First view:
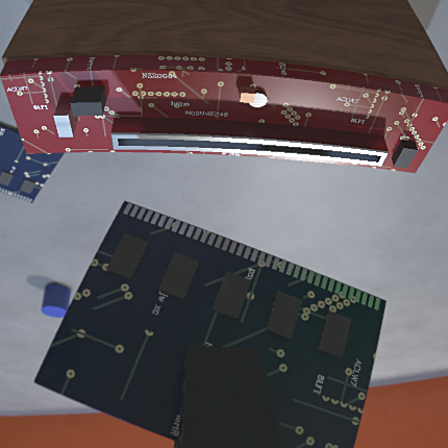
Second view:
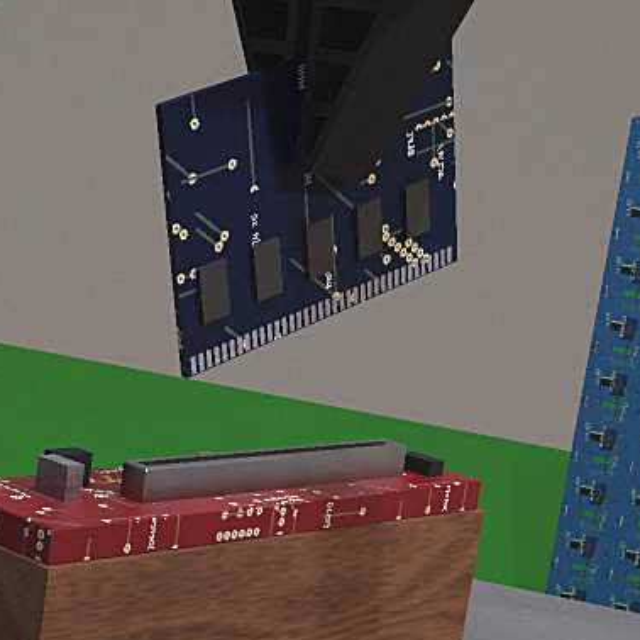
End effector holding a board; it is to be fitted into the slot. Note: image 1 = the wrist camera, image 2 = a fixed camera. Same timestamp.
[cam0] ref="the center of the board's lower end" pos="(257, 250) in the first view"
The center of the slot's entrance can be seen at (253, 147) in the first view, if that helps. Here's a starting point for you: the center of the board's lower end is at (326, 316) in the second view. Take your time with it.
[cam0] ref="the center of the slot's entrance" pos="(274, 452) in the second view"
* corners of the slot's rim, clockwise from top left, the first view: (118, 138), (380, 155), (377, 162), (119, 145)
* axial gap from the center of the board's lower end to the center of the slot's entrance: 30.3 mm
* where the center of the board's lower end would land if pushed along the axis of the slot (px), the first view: (252, 164)
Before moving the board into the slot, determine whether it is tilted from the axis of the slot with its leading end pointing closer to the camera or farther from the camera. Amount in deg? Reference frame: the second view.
15° farther
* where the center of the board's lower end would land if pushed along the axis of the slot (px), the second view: (304, 461)
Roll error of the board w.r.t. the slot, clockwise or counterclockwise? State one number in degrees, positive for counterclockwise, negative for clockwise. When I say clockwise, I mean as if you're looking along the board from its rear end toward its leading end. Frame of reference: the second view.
-4
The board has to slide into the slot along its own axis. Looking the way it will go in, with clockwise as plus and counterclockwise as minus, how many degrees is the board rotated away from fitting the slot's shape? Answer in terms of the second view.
+4°
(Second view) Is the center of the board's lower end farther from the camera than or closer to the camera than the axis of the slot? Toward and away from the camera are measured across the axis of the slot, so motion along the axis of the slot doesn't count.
closer
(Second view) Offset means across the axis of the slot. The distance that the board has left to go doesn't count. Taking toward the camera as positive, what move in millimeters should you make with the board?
-4.5 mm
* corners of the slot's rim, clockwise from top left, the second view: (137, 461), (384, 440), (395, 444), (148, 465)
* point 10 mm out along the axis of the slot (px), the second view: (281, 405)
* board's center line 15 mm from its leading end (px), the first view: (240, 298)
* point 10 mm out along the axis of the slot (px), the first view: (255, 173)
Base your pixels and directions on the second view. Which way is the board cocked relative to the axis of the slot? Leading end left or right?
right
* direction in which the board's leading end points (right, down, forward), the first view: [0.32, -0.86, 0.40]
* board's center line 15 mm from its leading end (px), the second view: (322, 246)
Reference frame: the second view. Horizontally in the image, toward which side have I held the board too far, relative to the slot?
The right.
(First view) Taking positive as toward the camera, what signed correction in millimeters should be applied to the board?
+7.8 mm
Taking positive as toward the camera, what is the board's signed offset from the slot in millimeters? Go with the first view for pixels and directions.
-7.8 mm
